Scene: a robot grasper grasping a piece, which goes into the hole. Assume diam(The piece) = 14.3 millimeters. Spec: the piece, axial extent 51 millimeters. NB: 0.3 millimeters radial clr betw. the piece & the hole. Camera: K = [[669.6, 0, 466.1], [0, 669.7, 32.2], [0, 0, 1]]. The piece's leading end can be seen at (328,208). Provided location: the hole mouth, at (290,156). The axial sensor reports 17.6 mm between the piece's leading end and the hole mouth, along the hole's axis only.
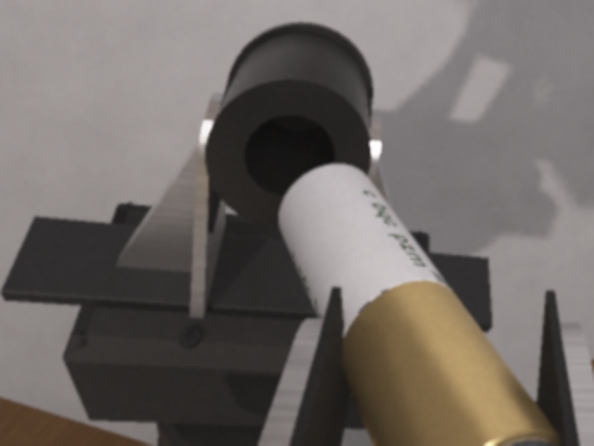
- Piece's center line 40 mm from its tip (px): (448,415)
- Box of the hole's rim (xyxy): [244, 115, 334, 196]
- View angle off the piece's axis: 34 degrees
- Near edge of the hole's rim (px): (294,115)
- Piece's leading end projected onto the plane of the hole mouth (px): (330,156)
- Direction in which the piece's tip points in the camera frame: [-0.46, -0.27, 0.85]
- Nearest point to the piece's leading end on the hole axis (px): (280,209)
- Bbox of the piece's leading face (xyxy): [278, 163, 374, 252]
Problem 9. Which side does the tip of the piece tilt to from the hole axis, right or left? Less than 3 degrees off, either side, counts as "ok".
Left
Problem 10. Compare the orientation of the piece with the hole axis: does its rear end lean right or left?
Right
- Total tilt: 18 degrees
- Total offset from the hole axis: 6.7 mm
